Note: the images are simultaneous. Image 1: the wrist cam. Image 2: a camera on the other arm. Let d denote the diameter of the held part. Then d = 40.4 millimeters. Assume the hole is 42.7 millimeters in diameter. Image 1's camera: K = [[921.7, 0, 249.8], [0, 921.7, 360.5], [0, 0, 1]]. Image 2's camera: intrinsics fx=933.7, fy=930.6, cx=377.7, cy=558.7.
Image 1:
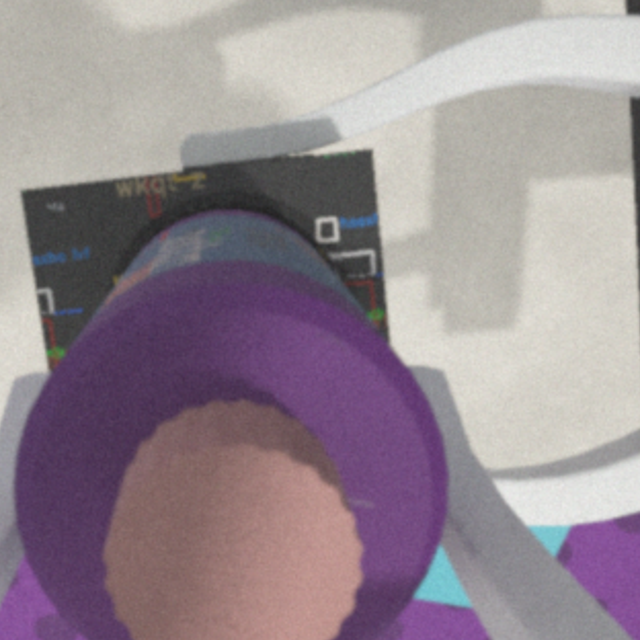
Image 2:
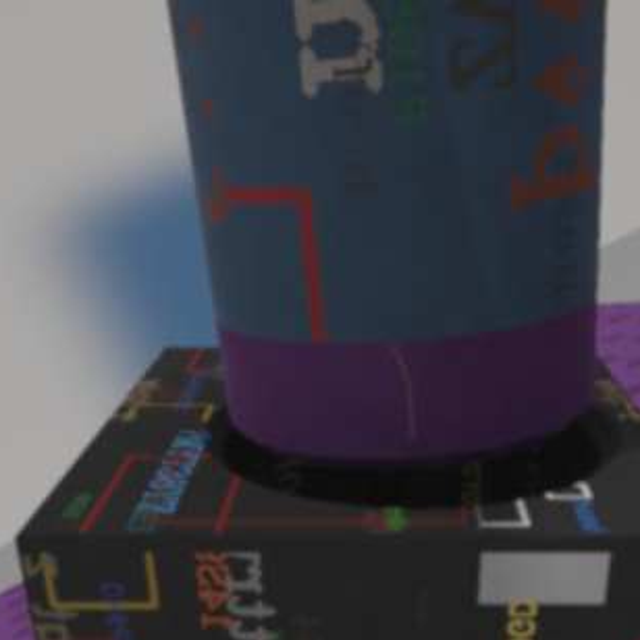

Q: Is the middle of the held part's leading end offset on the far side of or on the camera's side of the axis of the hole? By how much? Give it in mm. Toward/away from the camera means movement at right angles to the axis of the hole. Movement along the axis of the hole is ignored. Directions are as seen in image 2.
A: Far side, 1 mm
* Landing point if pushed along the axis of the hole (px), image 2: (411, 423)
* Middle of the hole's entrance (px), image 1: (232, 320)

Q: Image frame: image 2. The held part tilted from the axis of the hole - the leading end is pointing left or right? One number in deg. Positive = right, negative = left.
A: 4.3

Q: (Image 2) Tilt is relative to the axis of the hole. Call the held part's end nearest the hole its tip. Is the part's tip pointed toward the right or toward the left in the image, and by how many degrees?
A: Toward the right, 4.3°
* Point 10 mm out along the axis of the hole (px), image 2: (412, 337)
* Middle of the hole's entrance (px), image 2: (410, 425)
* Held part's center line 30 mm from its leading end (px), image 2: (393, 120)
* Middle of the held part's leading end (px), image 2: (411, 411)
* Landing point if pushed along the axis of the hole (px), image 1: (229, 320)
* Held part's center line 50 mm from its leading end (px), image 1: (230, 396)
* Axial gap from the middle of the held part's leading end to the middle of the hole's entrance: 1 mm
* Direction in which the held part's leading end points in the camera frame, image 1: [-0.03, -0.24, 0.97]
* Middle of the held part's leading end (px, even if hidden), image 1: (229, 321)
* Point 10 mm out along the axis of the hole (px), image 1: (232, 327)
